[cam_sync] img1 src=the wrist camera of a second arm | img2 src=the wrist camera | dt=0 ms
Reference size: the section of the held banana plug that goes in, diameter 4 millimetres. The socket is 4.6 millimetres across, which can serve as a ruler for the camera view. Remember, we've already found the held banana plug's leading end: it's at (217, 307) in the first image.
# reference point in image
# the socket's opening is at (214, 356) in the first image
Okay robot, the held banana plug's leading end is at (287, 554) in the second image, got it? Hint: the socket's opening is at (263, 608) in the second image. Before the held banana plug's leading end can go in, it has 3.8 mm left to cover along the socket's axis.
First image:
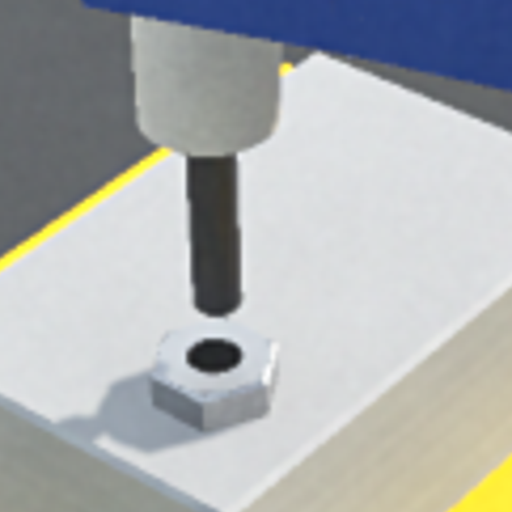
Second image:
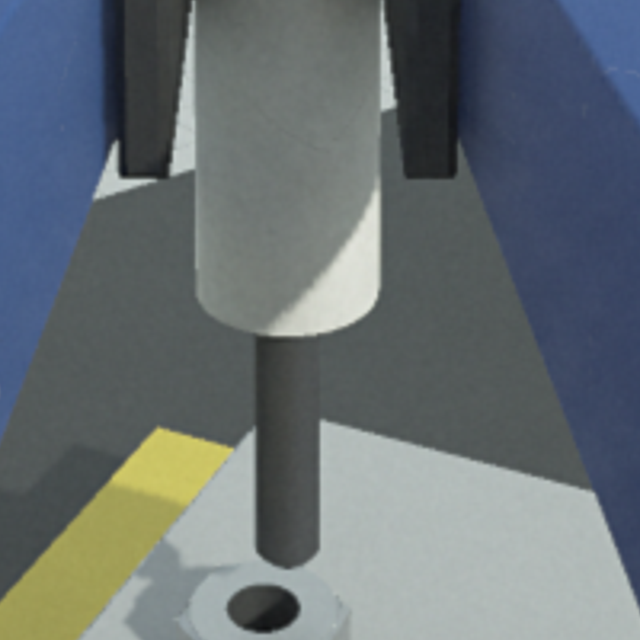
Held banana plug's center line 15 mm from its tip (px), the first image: (211, 149)
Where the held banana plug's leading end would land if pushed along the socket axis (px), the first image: (219, 345)
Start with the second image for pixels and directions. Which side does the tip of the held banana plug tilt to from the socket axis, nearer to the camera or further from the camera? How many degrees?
0.0°
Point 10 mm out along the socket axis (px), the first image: (209, 255)
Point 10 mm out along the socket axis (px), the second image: (263, 464)
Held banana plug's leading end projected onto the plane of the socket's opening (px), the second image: (287, 608)
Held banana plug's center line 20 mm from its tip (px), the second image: (287, 256)
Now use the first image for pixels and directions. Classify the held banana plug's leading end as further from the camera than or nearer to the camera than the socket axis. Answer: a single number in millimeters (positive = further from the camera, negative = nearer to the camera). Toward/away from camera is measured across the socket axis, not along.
1.4
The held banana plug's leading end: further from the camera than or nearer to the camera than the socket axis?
Further
